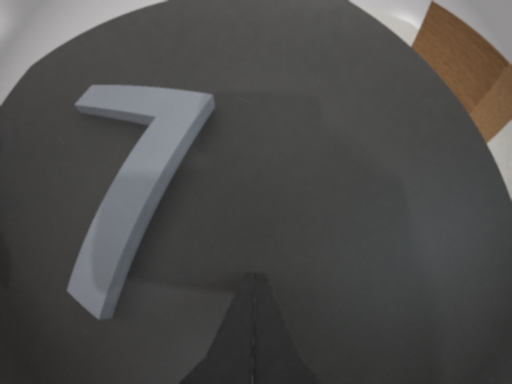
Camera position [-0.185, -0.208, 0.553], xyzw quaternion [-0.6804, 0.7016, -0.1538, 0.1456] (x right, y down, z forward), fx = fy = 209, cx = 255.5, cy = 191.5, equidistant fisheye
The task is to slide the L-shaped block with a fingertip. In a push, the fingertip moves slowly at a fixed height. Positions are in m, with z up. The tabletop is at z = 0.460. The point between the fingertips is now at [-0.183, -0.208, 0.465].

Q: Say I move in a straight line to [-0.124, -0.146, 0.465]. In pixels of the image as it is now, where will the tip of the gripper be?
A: [141, 160]

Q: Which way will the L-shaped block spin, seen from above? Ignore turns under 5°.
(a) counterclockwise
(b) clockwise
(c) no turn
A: c
